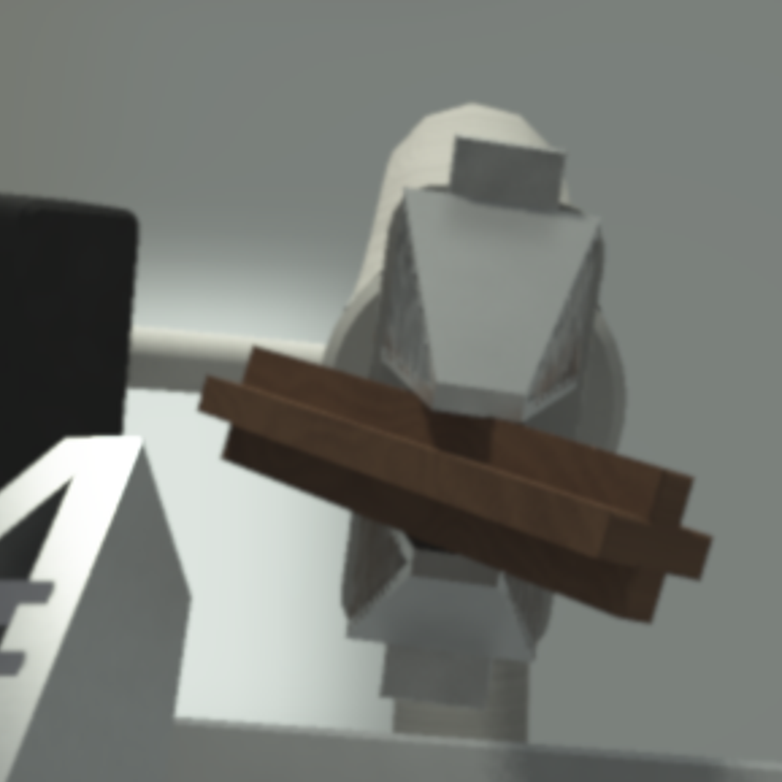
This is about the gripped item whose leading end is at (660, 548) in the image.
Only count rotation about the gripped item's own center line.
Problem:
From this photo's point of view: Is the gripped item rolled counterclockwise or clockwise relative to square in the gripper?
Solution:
clockwise
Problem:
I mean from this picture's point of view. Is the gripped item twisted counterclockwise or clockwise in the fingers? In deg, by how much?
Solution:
11 degrees clockwise
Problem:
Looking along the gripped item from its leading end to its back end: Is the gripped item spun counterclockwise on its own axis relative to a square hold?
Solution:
no
